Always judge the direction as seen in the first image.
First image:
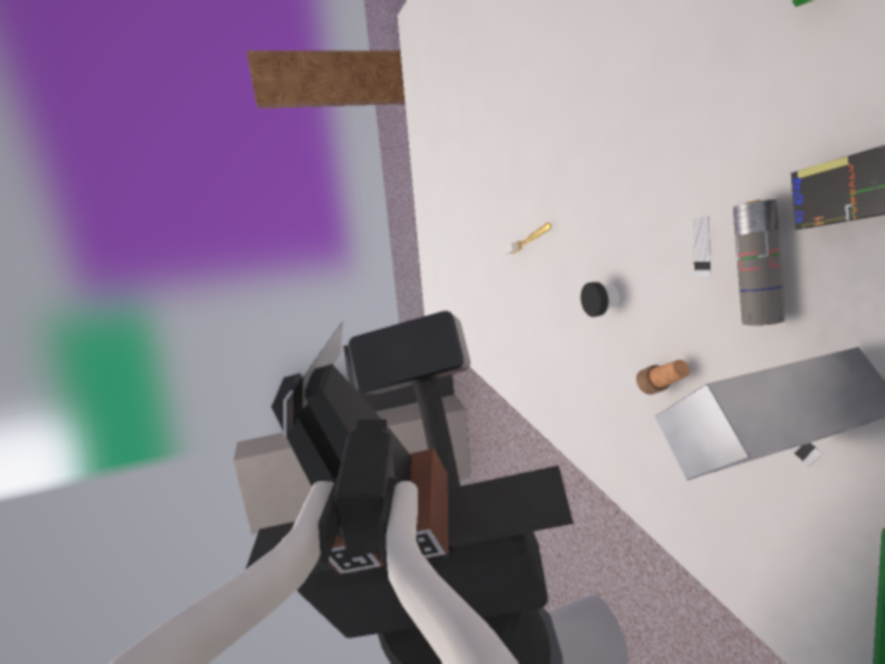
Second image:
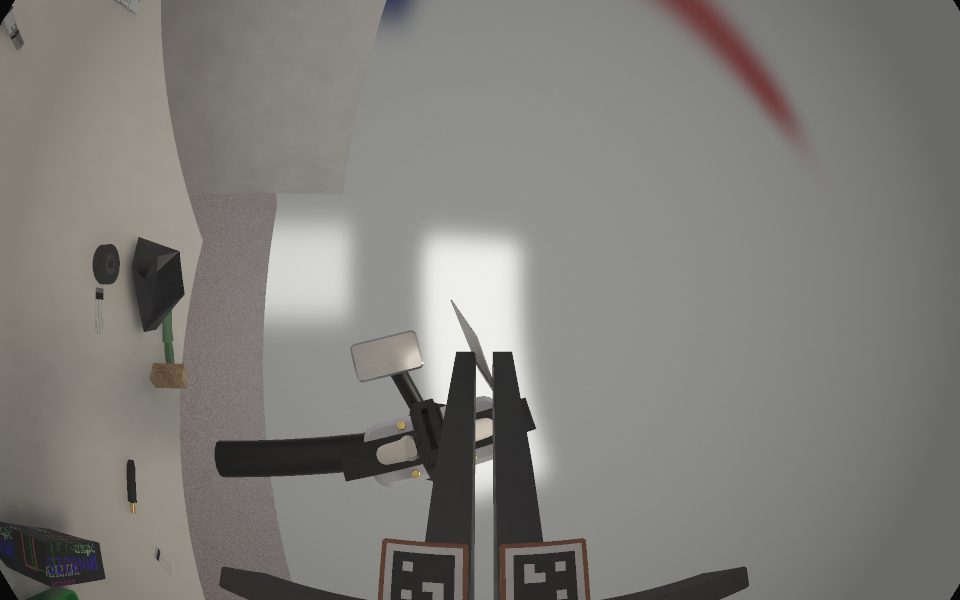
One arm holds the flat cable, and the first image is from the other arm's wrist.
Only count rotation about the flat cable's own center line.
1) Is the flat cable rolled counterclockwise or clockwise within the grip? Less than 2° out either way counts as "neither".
Clockwise
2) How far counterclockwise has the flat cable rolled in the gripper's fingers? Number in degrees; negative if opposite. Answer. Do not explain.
-30
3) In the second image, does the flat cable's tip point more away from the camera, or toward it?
Away
